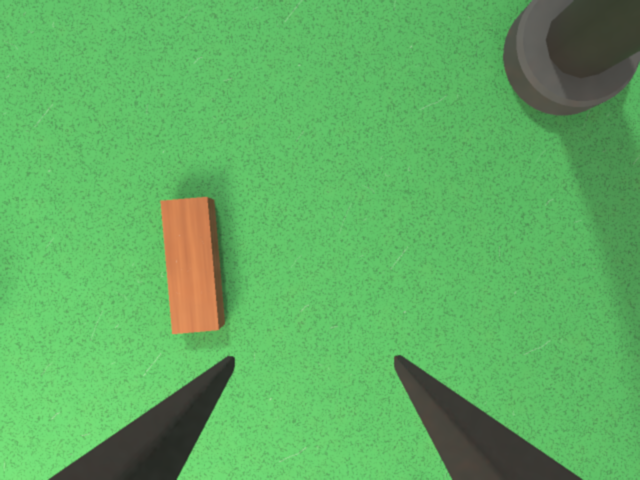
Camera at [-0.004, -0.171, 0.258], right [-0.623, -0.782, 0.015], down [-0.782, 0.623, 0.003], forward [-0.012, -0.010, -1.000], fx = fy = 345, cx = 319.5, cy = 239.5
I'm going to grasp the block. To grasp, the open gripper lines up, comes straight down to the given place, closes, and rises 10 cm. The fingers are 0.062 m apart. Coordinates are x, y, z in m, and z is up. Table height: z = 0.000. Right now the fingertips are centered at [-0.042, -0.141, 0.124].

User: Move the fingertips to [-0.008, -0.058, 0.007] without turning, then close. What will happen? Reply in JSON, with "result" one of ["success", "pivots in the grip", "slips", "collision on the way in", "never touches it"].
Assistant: {"result": "never touches it"}
